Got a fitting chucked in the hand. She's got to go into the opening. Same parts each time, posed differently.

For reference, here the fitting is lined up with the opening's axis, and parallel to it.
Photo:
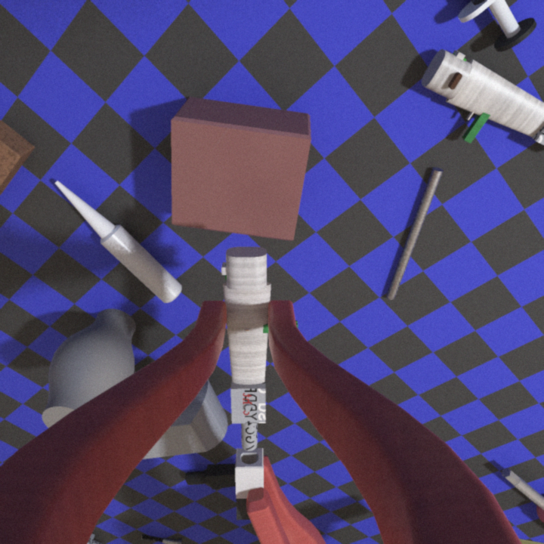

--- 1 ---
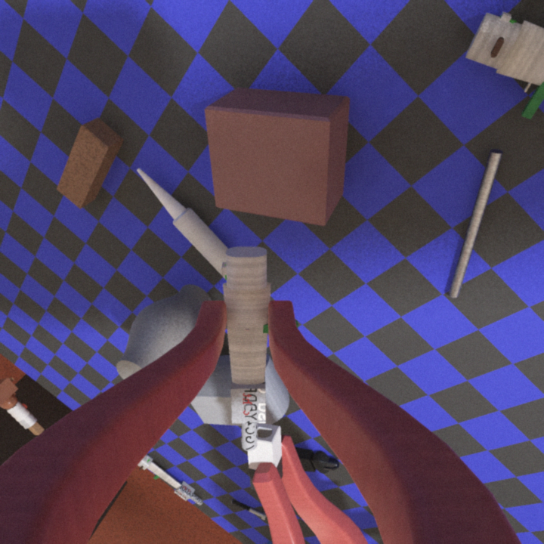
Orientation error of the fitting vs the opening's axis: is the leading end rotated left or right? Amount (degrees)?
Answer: left, 3°

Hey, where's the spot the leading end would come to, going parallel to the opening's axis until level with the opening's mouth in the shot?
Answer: [249, 448]

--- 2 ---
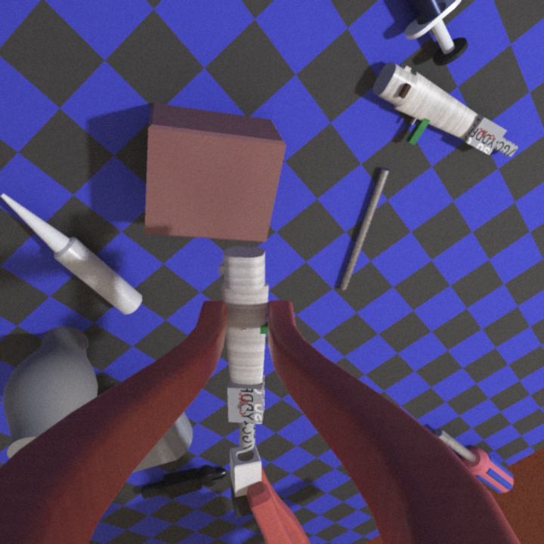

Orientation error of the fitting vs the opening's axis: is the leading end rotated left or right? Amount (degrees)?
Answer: 0°

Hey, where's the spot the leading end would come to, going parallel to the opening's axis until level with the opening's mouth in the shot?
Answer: [247, 462]

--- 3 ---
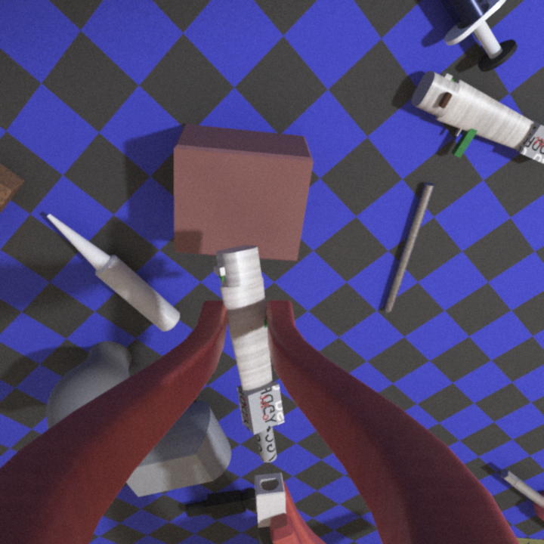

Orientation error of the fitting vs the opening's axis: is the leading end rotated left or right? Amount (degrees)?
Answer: right, 6°

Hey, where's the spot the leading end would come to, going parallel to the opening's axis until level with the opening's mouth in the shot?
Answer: [270, 488]

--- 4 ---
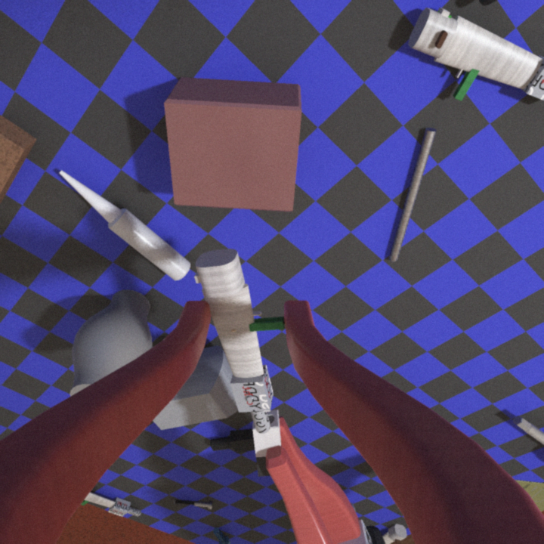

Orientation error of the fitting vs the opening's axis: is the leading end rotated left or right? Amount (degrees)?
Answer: right, 7°

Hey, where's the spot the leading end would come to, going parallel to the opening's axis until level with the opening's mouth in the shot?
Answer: [263, 429]

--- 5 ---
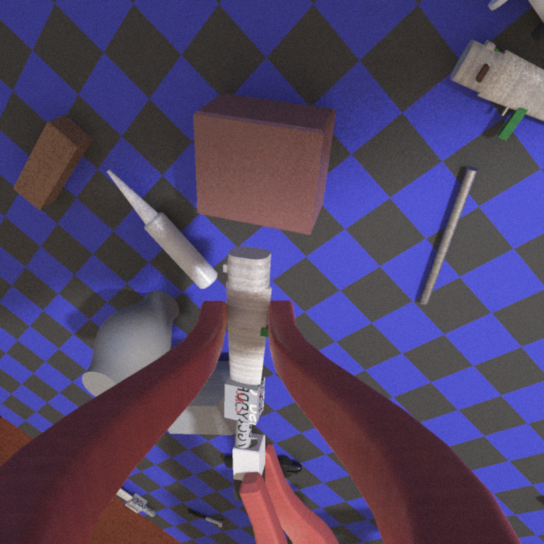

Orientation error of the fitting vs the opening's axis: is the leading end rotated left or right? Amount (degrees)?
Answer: left, 3°

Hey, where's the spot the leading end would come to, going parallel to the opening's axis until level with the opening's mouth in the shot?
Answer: [243, 450]

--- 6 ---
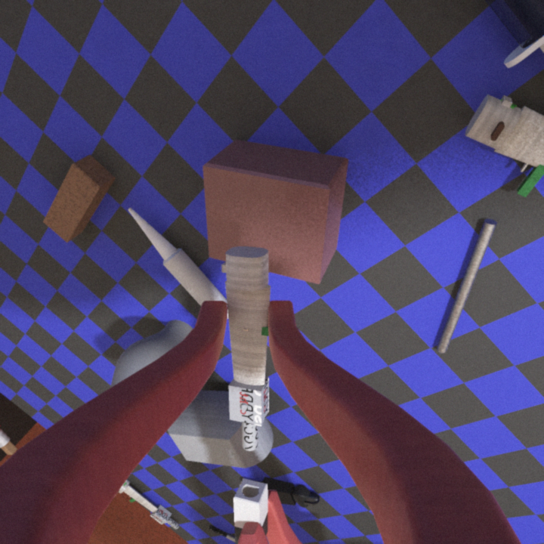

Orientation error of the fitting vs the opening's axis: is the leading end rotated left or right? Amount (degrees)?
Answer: 0°

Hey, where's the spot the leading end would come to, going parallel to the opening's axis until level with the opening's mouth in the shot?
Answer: [251, 490]

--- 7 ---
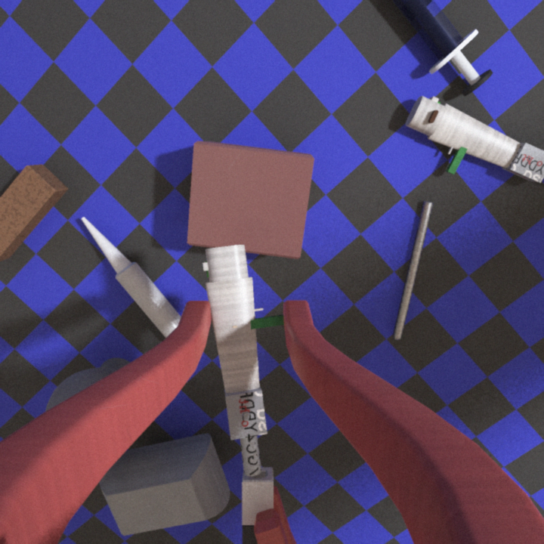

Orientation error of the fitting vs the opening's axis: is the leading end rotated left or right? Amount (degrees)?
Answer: right, 7°

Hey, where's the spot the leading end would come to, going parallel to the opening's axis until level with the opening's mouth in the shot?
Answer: [252, 479]
